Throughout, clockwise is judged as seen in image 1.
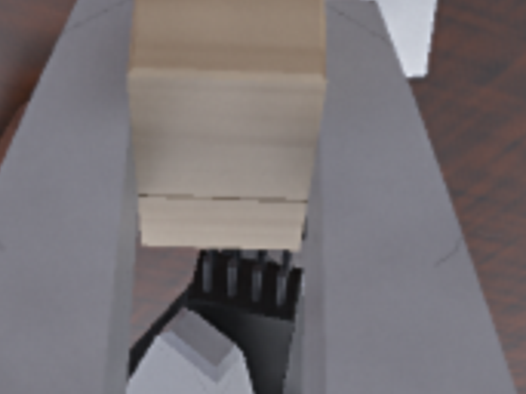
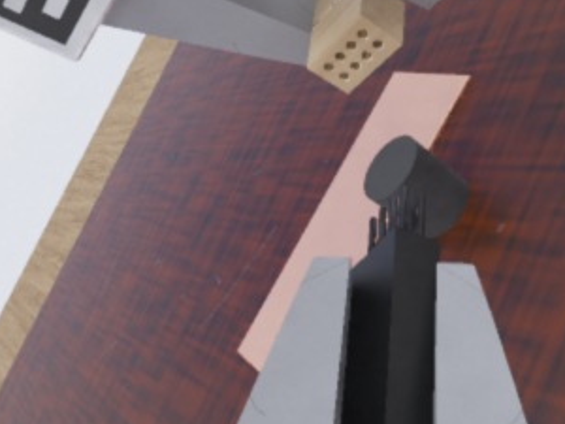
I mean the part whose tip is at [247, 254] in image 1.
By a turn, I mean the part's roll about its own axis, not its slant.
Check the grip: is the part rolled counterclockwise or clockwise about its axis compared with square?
Counterclockwise
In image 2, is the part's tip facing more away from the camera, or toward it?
Away
